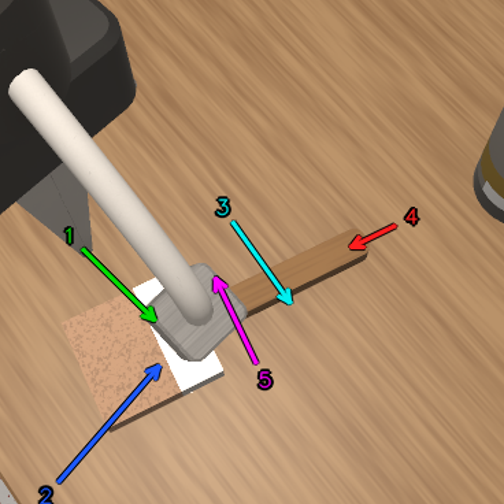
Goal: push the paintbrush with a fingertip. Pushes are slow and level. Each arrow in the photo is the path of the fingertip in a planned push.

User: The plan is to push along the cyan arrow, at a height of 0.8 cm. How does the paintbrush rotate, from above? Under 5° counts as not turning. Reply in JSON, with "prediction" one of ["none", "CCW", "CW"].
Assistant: {"prediction": "CW"}
